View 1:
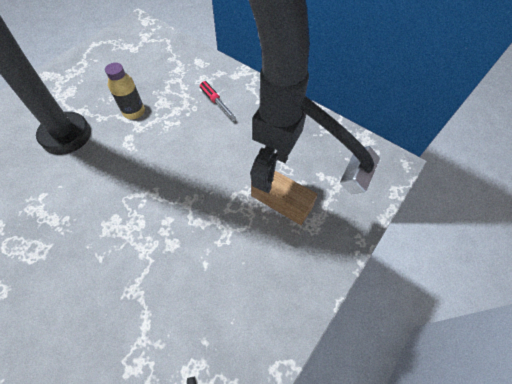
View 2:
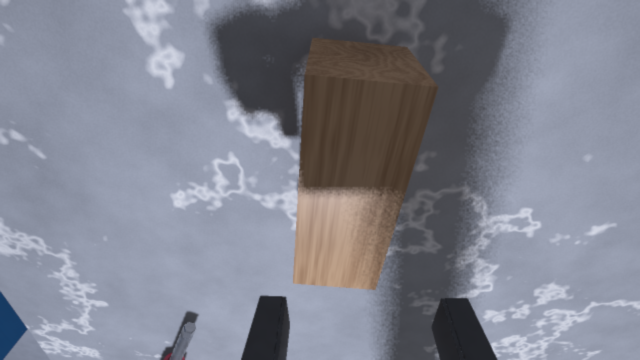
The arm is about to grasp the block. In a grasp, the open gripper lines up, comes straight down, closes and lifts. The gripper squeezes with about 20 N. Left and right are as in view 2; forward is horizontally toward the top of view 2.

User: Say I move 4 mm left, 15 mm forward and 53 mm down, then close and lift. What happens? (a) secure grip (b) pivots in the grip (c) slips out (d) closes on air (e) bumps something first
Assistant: a

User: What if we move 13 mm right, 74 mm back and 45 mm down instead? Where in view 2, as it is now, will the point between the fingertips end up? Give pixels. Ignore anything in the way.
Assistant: (368, 312)

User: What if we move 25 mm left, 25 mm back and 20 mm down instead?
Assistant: (296, 300)

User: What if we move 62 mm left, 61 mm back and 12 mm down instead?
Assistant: (221, 356)

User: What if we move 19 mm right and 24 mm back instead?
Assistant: (407, 348)

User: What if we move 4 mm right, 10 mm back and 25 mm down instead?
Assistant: (364, 269)

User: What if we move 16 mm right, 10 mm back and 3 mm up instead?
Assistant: (406, 337)

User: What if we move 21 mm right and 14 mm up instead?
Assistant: (437, 357)
